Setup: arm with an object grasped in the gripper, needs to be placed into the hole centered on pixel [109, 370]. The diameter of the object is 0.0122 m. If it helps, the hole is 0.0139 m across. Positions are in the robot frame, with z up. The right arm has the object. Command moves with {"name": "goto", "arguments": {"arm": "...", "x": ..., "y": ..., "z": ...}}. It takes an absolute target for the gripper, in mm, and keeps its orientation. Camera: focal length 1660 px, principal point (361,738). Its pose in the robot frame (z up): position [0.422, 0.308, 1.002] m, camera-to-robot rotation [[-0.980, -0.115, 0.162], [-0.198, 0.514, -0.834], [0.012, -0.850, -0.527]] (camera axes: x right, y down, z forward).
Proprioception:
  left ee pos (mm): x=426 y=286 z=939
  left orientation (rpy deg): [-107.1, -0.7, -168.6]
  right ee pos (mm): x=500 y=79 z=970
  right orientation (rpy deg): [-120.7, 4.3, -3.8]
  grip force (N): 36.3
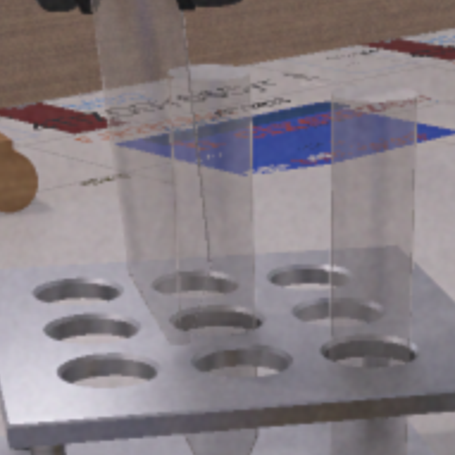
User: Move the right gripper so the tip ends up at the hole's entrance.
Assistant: {"name": "goto", "arguments": {"arm": "right", "x": 508, "y": 88, "z": 968}}
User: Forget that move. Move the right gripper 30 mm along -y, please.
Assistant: {"name": "goto", "arguments": {"arm": "right", "x": 500, "y": 49, "z": 970}}
